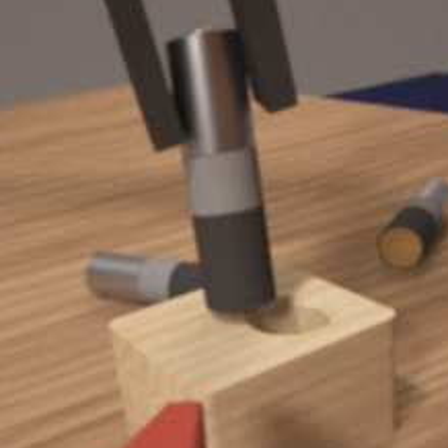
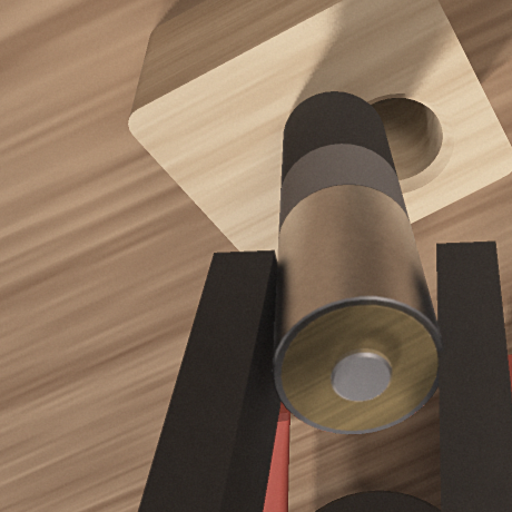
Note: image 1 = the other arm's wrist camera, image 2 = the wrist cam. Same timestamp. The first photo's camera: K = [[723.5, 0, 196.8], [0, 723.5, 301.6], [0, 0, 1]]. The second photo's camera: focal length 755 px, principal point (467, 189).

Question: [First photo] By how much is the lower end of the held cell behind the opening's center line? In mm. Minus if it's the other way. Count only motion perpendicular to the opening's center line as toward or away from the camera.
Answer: 3.2
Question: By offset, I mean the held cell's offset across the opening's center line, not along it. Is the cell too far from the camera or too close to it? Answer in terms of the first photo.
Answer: Too far from the camera, by 3.2 mm.
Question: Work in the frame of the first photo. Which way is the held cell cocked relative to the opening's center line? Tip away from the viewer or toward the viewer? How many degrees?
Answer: 9° toward
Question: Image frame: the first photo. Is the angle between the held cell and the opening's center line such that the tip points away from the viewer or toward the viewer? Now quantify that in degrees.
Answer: 9° toward
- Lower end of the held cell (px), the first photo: (241, 302)
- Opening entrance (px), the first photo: (290, 314)
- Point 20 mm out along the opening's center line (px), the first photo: (285, 239)
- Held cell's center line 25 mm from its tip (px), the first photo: (226, 205)
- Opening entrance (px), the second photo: (396, 146)
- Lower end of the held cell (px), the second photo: (334, 138)
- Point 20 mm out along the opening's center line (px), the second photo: (413, 208)
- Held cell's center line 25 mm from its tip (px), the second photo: (341, 200)
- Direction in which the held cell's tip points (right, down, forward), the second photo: [-0.20, -0.44, 0.88]
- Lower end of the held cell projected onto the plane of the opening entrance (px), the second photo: (333, 130)
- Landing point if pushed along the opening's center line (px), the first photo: (242, 313)
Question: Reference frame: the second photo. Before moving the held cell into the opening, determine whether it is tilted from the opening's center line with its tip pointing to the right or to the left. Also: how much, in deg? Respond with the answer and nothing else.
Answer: 0°
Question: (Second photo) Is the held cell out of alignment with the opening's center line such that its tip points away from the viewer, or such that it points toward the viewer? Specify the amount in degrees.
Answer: 10° away
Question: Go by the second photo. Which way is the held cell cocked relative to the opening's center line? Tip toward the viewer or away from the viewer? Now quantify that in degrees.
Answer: 10° away
